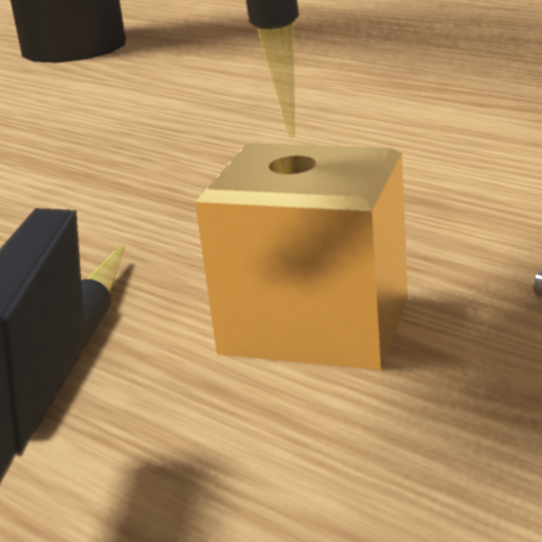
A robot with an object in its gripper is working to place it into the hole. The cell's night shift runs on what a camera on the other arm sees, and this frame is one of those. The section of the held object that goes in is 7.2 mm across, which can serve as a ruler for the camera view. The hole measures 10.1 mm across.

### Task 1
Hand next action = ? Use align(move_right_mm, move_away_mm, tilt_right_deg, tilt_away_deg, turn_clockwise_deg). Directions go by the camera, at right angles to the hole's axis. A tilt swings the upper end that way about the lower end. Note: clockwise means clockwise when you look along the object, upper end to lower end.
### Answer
align(-0.4, 1.2, 3, 3, 0)

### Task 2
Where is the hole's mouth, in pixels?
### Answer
[292, 164]

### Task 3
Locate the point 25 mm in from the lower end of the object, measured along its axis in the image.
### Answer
[274, 18]

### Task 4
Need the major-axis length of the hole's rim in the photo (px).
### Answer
48 px

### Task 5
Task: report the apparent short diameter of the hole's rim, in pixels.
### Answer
18 px

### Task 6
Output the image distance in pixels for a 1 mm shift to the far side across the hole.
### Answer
1.8

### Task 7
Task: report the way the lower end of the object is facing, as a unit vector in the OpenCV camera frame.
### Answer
[0.13, 0.86, 0.50]

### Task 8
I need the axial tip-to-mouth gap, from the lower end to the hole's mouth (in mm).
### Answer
6.9 mm

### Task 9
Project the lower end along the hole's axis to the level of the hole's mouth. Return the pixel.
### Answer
[294, 166]

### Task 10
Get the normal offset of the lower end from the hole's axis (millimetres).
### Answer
1.2 mm
